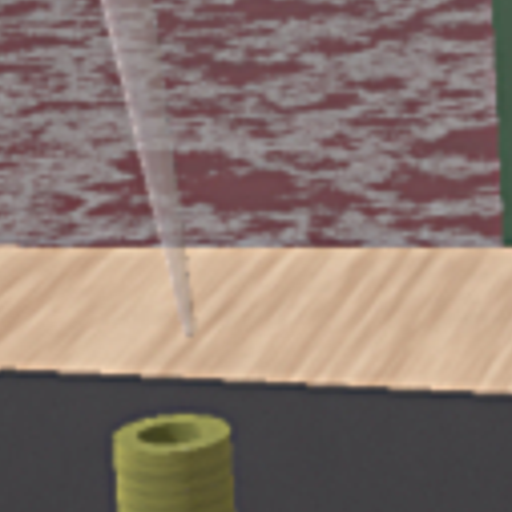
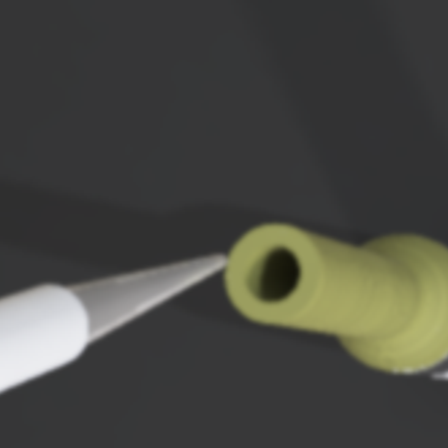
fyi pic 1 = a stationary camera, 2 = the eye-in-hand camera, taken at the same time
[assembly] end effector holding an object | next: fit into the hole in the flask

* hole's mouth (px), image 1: (172, 433)
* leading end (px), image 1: (190, 334)
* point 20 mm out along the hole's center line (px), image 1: (162, 272)
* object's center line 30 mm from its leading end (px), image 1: (144, 88)
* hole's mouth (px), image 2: (272, 273)
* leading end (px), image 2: (221, 260)
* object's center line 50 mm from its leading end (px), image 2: (57, 322)
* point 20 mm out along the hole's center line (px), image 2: (218, 261)
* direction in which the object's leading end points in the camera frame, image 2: [0.53, -0.23, 0.82]
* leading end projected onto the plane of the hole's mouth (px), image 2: (253, 267)
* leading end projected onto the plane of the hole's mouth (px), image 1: (196, 429)
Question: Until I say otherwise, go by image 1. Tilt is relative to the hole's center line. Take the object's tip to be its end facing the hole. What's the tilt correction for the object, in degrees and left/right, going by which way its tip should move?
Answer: 7.0° left
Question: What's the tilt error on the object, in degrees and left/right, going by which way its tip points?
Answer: 7.0° right
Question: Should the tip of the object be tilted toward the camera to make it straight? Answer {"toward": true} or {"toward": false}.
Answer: {"toward": false}
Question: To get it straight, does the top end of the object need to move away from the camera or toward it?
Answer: Toward
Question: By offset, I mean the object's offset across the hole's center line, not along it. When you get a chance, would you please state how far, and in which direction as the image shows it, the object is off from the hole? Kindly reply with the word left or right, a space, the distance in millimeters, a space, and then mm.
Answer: right 2.9 mm
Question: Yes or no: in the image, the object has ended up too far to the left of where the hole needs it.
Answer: No
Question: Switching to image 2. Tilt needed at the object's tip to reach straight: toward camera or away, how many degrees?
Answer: Toward, 3.7°
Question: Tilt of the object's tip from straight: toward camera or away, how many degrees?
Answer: Away, 3.7°
